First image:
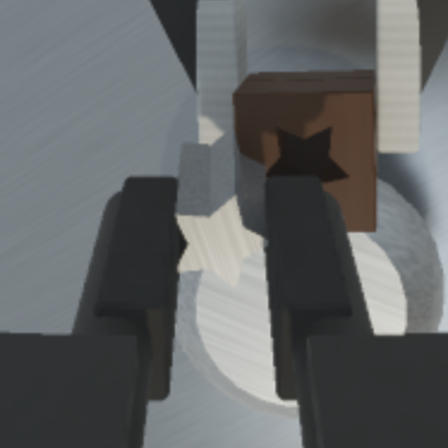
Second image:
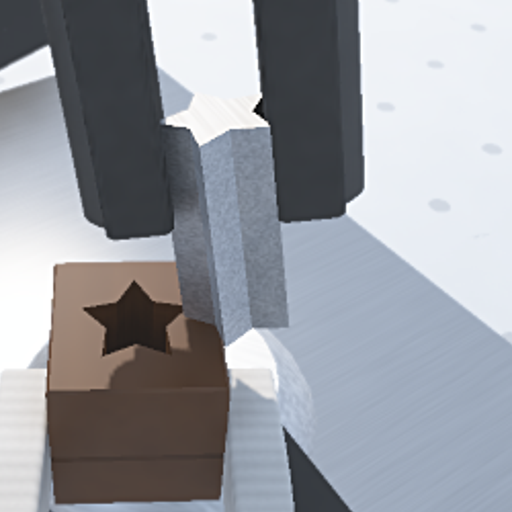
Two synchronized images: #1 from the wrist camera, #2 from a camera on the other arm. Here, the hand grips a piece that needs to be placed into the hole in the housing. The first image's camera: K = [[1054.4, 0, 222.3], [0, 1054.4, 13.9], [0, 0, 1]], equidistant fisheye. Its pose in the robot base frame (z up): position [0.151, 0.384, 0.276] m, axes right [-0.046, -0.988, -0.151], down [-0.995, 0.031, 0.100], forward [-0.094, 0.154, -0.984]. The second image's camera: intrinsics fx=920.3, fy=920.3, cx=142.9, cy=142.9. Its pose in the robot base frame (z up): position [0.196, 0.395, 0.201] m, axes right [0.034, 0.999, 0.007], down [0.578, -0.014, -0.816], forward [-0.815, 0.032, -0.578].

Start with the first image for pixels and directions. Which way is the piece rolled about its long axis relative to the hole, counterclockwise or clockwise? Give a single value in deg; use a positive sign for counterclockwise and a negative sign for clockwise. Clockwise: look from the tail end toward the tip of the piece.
15
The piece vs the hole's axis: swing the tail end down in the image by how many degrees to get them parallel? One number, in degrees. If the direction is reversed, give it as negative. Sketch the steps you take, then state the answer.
Tip at [219, 167]
20 mm back along its center line: [218, 217]
If it were straight, that would be at [197, 200]
The difference has a component of 17.2 px down in the image
At about 6.78 px/mm, that's 17.2 / 6.78 = 2.5 mm
Its tail end leans asin(2.5 / 20) = 7° that way, so its tip points up in the image
=> -7
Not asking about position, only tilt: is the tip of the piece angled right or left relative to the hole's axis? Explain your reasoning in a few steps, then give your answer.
Tip at [219, 167]
20 mm back along its center line: [218, 217]
If it were straight, that would be at [197, 200]
The difference has a component of 21.0 px right
At about 7.0 px/mm, that's 21.0 / 7.0 = 3.0 mm
Its tail end leans asin(3.0 / 20) = 9° that way, so its tip points left
=> left
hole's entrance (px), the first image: [304, 164]
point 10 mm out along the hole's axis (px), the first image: [299, 179]
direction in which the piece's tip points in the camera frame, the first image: [0.00, -0.22, 0.98]
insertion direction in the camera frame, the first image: [0.15, -0.09, 0.98]
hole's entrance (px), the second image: [135, 320]
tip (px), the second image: [239, 310]
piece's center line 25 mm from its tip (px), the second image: [220, 143]
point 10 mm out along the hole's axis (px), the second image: [136, 263]
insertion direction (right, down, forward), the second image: [-0.01, 0.81, 0.58]
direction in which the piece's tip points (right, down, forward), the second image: [0.14, 0.87, 0.47]
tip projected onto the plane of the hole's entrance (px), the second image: [239, 318]
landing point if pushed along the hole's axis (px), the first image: [220, 165]
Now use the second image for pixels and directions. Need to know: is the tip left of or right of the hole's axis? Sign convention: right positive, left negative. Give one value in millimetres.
13.5
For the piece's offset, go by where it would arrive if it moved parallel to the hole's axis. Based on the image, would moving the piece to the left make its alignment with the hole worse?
No
